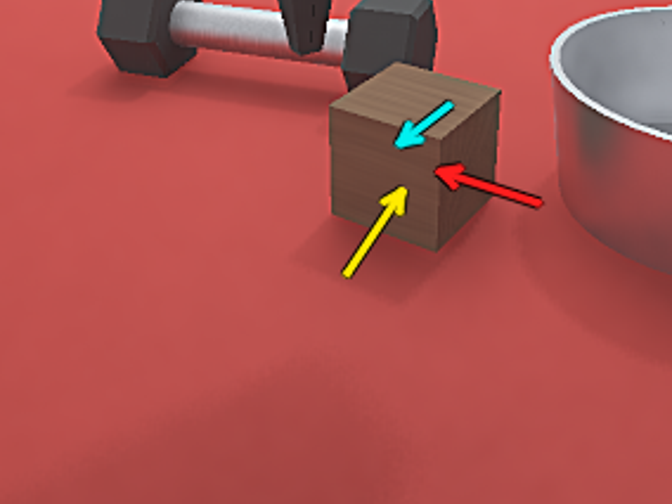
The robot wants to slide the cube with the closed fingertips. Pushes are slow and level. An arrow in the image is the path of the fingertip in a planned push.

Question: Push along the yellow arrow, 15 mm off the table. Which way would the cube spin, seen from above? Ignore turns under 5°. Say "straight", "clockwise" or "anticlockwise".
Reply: straight

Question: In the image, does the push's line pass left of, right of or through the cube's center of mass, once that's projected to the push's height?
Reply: Through it

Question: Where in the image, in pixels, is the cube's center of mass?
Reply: (415, 152)

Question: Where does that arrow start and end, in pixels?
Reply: From (346, 274) to (402, 191)
